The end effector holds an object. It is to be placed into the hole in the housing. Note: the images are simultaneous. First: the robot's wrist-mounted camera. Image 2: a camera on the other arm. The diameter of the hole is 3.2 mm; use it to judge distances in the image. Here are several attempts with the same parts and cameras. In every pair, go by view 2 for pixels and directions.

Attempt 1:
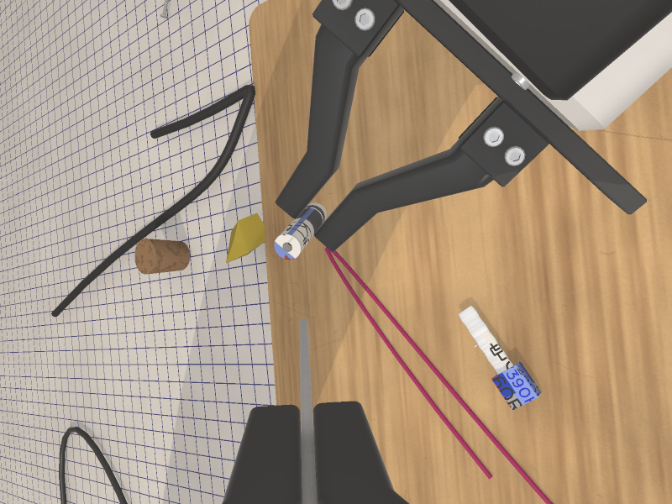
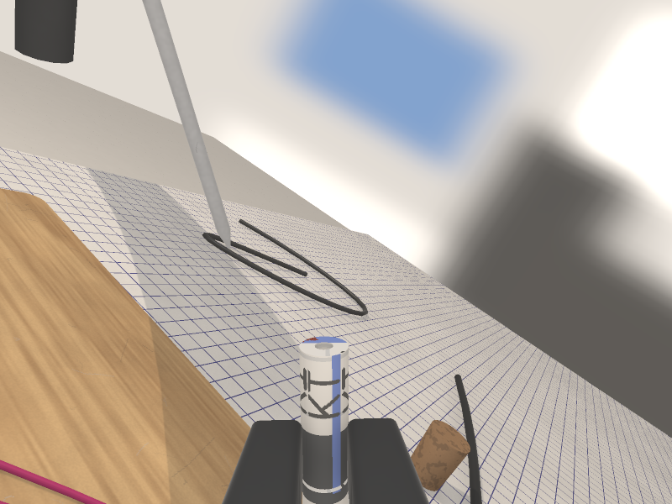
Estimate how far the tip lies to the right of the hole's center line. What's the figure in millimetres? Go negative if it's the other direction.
-16
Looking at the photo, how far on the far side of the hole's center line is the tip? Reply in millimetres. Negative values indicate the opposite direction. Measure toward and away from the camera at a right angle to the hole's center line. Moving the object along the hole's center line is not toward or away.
6
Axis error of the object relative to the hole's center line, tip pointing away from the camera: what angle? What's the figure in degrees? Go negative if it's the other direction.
16.7
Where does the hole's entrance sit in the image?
(323, 345)
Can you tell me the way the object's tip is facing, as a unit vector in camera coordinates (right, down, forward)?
[0.16, 0.85, 0.49]

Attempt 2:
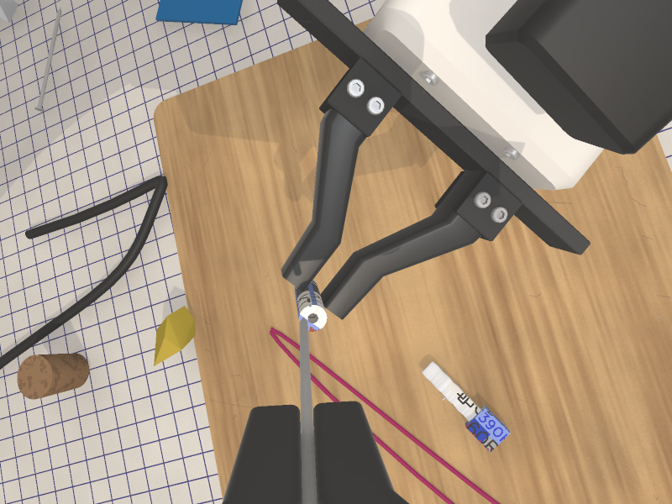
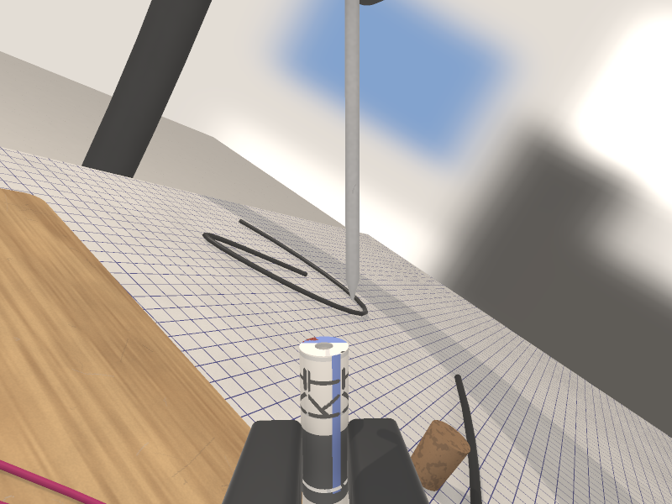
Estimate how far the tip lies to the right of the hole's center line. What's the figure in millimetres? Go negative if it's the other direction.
5
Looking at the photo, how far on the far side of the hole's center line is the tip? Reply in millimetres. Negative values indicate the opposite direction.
-1
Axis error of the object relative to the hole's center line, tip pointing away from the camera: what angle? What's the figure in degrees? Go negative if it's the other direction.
-4.7
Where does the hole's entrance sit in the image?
(323, 345)
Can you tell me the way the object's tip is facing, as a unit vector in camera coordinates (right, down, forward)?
[0.01, 0.99, 0.13]

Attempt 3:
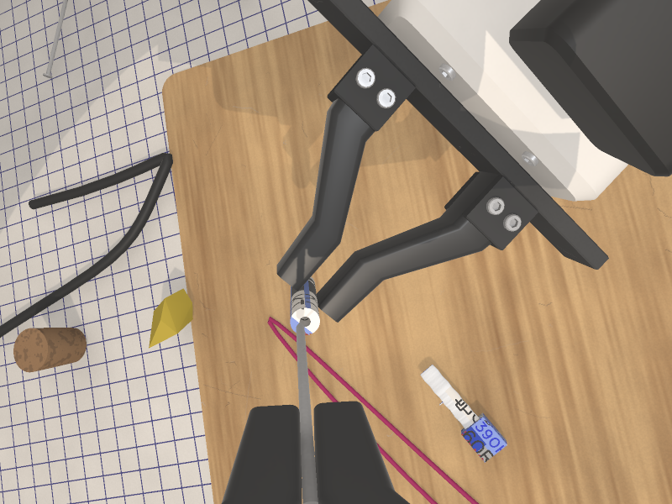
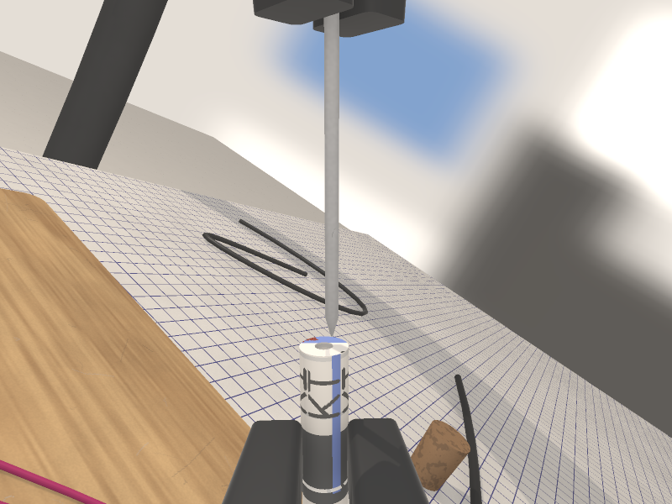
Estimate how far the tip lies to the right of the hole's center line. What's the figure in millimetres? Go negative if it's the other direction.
1
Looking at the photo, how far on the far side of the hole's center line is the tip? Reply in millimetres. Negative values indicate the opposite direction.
1
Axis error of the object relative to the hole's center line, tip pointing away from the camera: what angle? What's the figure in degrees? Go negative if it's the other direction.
1.0
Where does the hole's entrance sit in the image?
(323, 345)
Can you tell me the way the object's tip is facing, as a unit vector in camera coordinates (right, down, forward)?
[0.00, 0.97, 0.23]

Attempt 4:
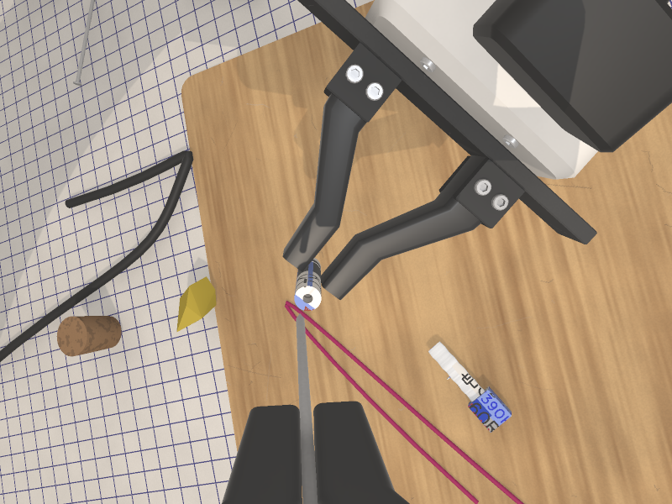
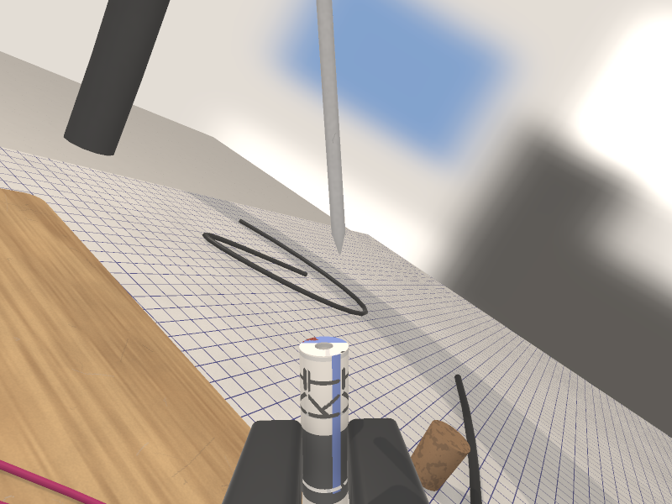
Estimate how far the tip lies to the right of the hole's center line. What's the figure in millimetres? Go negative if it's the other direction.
3
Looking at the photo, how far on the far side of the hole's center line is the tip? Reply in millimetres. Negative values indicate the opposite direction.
0
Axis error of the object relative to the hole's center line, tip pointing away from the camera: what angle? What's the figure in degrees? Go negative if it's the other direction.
1.4
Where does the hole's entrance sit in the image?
(323, 345)
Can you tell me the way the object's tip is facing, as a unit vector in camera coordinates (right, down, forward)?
[0.06, 0.97, 0.23]
